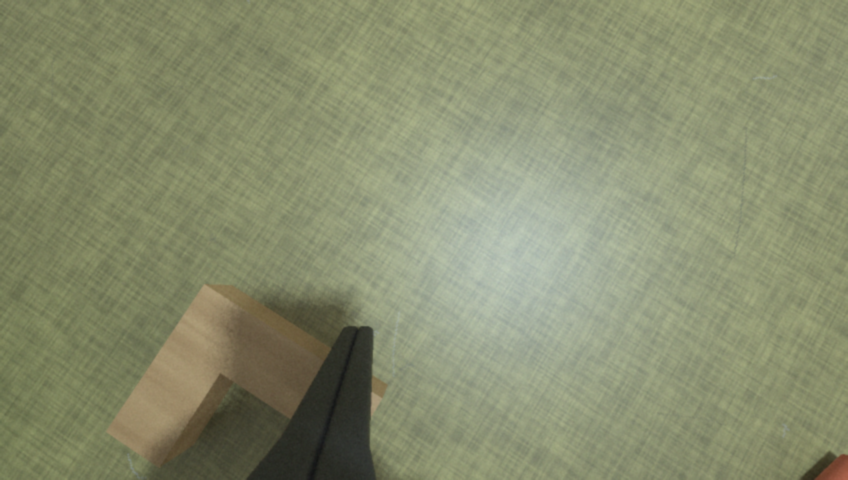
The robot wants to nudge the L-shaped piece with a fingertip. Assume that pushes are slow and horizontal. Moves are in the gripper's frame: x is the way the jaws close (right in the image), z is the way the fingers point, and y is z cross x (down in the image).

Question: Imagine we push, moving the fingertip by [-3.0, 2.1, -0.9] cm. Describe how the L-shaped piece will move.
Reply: It slides, and turns clockwise by about 25° (seen from above).
